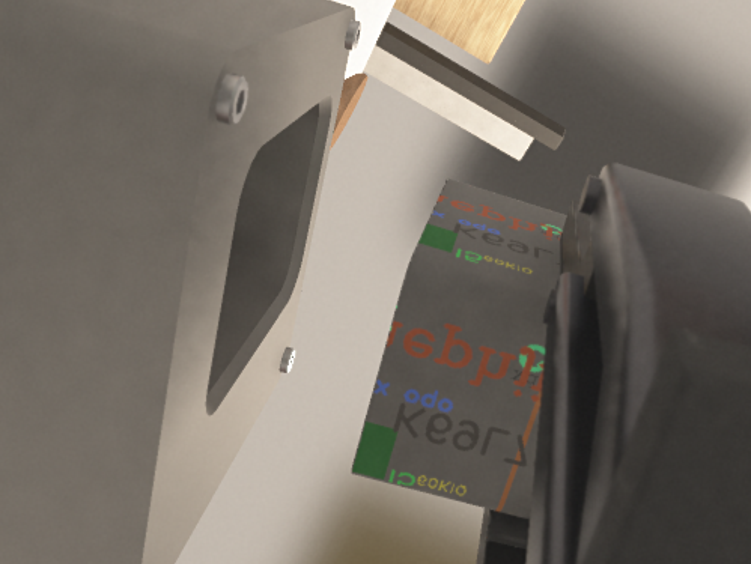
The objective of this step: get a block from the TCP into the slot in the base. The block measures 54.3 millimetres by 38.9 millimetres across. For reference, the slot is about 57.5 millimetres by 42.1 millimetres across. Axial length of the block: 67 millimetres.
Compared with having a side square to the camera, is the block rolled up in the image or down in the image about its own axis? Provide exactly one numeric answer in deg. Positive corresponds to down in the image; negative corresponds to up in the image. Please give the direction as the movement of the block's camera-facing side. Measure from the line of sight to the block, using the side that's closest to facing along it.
25

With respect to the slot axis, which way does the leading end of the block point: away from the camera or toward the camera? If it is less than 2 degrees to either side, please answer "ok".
ok

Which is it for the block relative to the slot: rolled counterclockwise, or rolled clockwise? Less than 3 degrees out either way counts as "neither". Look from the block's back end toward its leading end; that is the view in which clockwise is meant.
neither

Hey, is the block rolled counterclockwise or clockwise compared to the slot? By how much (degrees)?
0 degrees

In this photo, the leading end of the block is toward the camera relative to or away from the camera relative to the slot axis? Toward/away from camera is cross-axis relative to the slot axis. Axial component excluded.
toward

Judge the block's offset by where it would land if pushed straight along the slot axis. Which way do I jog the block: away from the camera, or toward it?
away

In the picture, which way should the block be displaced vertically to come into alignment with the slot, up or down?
Up

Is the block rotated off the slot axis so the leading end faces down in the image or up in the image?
up
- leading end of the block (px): (404, 310)
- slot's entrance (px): (277, 239)
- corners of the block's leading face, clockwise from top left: (449, 172), (402, 340), (346, 485), (407, 264)
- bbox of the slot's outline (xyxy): [205, 99, 332, 418]
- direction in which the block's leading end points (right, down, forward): [-0.95, -0.28, -0.15]
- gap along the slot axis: 25.2 mm
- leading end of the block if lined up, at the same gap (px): (414, 275)
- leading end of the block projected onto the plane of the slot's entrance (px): (261, 274)
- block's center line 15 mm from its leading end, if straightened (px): (485, 331)
